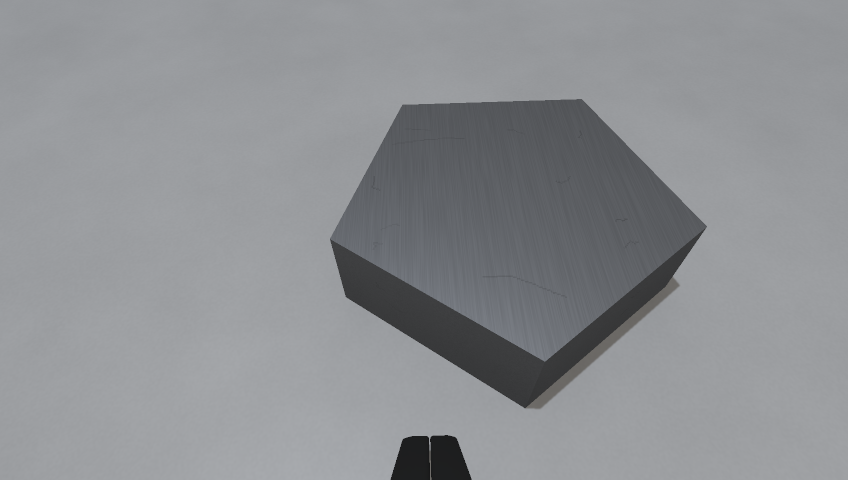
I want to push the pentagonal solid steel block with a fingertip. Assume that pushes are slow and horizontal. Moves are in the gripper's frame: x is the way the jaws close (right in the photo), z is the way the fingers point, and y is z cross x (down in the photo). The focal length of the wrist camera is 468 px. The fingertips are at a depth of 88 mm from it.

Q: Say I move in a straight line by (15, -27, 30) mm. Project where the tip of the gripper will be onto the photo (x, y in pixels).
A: (489, 273)

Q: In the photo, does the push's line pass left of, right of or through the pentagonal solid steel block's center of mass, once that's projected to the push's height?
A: Through it

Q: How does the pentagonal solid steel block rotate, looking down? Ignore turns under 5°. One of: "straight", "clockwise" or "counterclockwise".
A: straight
